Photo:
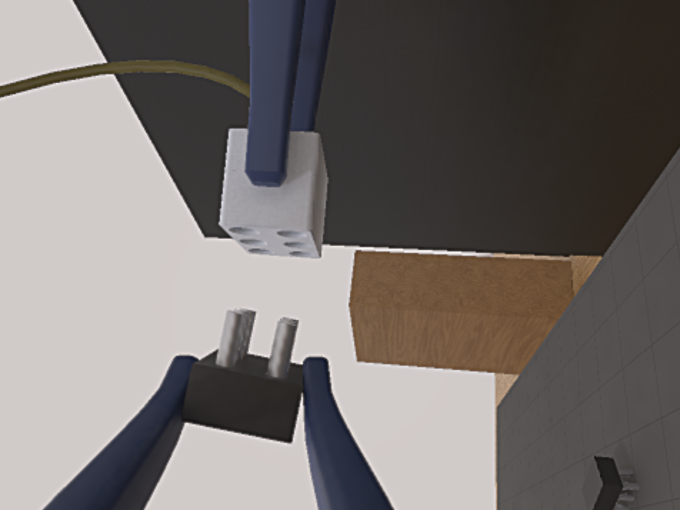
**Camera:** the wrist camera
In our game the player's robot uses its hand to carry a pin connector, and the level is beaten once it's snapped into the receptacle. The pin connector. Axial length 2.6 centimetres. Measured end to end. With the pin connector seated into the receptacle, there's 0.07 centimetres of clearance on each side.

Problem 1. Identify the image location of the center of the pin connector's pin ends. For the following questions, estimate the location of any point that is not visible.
(266, 315)

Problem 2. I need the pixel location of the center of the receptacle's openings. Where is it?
(275, 243)

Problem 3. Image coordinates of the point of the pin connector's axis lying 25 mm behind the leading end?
(246, 412)

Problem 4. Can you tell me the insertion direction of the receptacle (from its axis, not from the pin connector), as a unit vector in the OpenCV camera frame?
[0.08, -0.99, 0.09]

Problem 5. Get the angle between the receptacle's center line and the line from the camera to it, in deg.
78°

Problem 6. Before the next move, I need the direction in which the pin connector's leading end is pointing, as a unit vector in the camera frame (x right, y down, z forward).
[0.21, -0.98, -0.02]

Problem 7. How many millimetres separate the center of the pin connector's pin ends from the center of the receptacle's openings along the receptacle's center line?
20 mm

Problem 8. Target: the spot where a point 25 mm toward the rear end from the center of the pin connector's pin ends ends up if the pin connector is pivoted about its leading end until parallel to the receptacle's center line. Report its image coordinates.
(256, 415)

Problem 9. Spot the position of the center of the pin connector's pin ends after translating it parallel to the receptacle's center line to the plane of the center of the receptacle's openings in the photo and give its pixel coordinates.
(273, 238)

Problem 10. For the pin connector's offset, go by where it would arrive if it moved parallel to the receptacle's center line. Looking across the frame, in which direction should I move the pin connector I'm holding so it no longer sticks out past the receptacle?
To the right.

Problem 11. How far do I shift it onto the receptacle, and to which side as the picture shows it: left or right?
1 mm to the right

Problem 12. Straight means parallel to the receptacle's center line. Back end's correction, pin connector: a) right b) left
a

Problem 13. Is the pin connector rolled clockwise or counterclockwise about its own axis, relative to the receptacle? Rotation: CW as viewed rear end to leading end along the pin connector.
clockwise

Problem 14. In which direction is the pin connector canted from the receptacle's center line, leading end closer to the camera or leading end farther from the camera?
closer

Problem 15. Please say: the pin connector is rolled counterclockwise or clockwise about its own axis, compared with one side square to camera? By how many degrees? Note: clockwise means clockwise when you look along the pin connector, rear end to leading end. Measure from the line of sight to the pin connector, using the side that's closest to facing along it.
counterclockwise, 4°

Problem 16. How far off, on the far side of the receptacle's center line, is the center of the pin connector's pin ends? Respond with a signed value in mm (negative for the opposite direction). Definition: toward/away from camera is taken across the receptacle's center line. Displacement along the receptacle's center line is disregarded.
-6

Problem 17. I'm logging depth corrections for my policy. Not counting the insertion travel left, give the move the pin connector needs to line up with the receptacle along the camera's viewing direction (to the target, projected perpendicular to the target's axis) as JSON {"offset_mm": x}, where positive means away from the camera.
{"offset_mm": 6}

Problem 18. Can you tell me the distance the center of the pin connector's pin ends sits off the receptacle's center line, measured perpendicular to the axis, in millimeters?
6 mm
